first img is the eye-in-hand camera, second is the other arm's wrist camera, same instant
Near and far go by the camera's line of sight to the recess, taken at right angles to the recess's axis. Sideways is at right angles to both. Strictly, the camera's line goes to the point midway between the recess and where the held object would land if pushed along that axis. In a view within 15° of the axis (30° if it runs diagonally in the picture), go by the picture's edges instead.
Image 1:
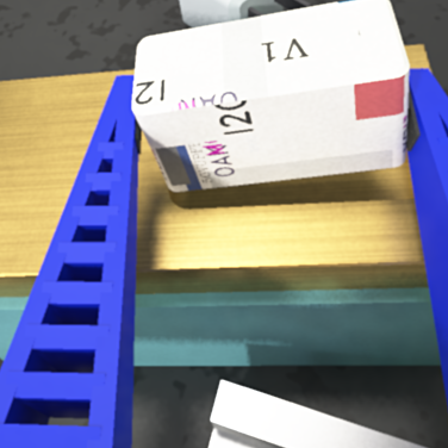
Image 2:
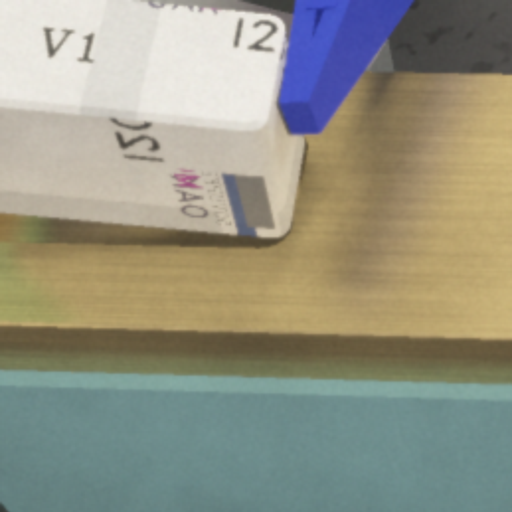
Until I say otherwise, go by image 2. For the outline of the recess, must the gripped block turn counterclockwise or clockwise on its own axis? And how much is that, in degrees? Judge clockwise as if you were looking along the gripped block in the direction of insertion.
0°
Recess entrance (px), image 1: (288, 153)
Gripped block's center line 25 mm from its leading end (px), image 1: (260, 57)
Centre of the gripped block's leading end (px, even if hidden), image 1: (278, 142)
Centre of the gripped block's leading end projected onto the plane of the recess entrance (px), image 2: (150, 187)
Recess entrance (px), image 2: (138, 183)
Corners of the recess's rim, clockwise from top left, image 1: (170, 115), (404, 97), (430, 198), (168, 210)
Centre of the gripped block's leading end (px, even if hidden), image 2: (144, 172)

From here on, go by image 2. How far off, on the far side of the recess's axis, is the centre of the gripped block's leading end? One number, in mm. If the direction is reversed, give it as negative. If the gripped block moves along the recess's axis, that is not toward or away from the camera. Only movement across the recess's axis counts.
-2

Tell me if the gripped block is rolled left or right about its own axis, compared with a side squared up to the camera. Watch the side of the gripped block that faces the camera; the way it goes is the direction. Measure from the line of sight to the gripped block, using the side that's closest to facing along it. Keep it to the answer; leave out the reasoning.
Left
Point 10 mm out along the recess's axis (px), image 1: (289, 125)

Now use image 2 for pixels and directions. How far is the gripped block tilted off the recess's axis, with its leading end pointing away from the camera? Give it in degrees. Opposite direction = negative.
7

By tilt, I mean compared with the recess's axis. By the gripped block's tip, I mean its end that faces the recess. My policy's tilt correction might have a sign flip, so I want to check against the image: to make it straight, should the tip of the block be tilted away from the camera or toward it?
The tip should be tilted toward the camera.

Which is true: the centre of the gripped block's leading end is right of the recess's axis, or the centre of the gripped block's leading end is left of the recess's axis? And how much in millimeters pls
Right, 1 mm
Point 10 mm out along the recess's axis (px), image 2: (116, 137)
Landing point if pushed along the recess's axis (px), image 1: (278, 150)
